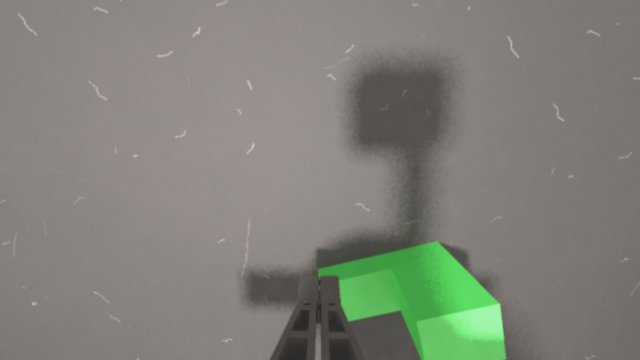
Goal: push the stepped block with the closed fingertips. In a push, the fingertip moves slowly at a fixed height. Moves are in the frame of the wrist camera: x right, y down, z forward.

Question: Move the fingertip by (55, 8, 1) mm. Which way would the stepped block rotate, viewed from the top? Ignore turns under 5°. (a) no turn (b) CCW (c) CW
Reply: c

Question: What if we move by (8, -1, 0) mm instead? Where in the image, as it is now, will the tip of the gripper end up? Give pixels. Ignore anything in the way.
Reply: (334, 283)

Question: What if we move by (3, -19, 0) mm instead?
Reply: (324, 249)

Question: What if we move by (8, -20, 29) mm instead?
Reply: (331, 234)

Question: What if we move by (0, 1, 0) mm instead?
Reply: (319, 286)
